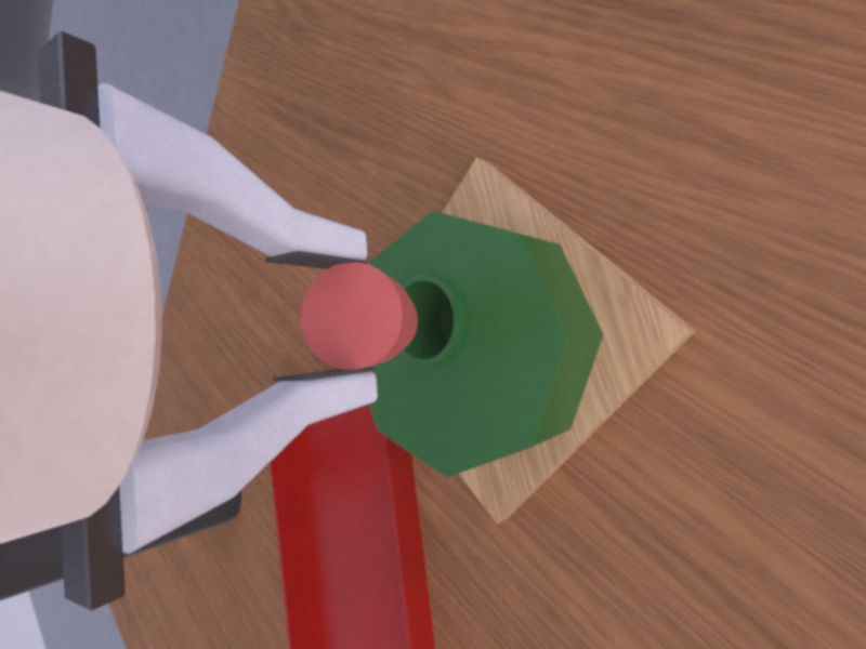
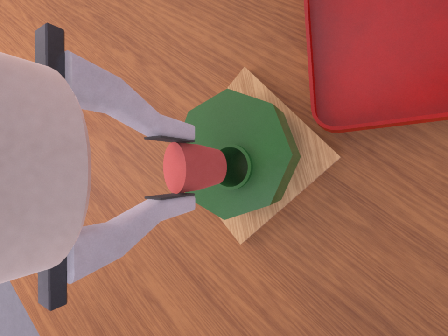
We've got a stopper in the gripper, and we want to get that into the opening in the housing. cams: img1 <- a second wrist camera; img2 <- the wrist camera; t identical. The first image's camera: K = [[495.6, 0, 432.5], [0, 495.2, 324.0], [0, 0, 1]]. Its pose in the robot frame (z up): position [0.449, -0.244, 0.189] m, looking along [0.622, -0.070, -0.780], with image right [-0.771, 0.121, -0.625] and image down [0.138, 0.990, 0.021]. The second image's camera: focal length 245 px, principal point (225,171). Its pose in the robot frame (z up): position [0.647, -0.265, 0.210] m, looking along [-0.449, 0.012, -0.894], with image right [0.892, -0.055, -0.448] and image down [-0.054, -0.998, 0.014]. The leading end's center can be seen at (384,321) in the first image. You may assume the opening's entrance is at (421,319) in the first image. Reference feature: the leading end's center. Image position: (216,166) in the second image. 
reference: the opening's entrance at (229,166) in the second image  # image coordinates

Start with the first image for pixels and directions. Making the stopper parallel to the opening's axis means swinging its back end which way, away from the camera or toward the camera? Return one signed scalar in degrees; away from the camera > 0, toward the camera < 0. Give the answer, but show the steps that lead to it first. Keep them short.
If it were straight, the stopper would be seen about 44° from end-on
It's seen about 19° from end-on
Its back end leans 44 - 19 = 25° toward the camera, so its leading end points away from the camera
Answer: 25
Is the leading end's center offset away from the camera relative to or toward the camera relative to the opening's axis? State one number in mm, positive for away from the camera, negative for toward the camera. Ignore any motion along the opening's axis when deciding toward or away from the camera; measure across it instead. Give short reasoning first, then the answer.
The first image: leading end at (384,321), opening at (421,319)
The second image: leading end at (216,166), opening at (229,166)
Let g be the gap along the axis, d the offset away from the first image's camera, and s the offset downward in the first image
s ≈ 0.2 mm
In the first image it looks 12.8 mm out along the axis: 0.64 g + 0.77 d = 12.8
In the second image it looks 8.7 mm out along the axis: 0.44 g - 0.9 d - 0.05 s = 8.7
Solving: g = 19.9 mm, d = 0.1 mm
Answer: 0.1
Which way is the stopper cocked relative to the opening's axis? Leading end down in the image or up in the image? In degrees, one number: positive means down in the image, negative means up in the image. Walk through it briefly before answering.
Leading end at (384,321)
30 mm back along its center line: (351,315)
If it were straight, that would be at (314,322)
The difference has a component of 6.0 px up in the image
At about 3.43 px/mm, that's 6.0 / 3.43 = 1.7 mm
Its back end leans asin(1.7 / 30) = 3° that way, so its leading end points down in the image
Answer: 3
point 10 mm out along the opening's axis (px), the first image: (404,320)
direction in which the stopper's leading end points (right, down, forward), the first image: [0.22, 0.04, 0.97]
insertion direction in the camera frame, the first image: [0.63, -0.02, 0.78]
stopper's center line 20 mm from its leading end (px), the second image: (189,167)
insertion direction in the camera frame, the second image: [0.45, -0.01, 0.89]
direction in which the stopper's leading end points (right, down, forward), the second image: [0.79, -0.04, 0.61]
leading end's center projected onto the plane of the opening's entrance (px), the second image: (229,166)
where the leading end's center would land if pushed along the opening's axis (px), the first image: (421,320)
